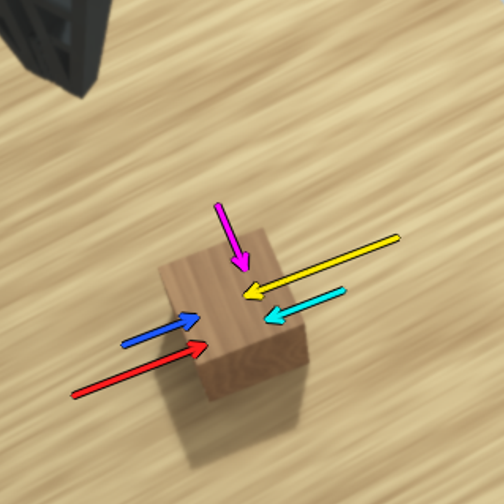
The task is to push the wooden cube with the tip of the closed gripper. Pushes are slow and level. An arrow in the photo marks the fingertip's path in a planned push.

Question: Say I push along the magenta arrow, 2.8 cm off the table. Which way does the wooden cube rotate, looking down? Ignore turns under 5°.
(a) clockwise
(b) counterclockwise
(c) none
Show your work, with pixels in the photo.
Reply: The push goes from [217, 205] to [244, 268].
In the photo, it goes mostly down.
The center of mass is at [235, 316]. Projected to the push's height, it's at [233, 305].
The push's line passes right of the center of mass.
Pushing down, right of the center of mass, turns it clockwise.
Answer: a
